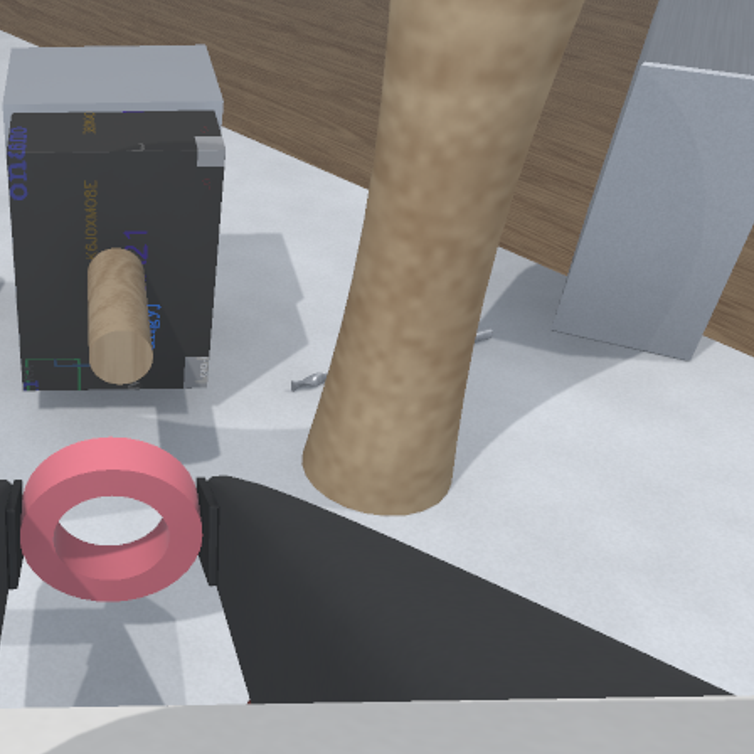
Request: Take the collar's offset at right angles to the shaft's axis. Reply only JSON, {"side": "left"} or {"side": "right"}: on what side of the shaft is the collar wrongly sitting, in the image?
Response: {"side": "left"}
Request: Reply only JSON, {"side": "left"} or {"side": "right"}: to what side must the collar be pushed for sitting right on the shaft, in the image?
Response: {"side": "right"}
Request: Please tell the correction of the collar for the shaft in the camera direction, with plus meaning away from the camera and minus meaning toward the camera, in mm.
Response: -10.7 mm
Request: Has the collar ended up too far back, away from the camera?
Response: Yes
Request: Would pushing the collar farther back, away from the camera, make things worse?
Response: Yes
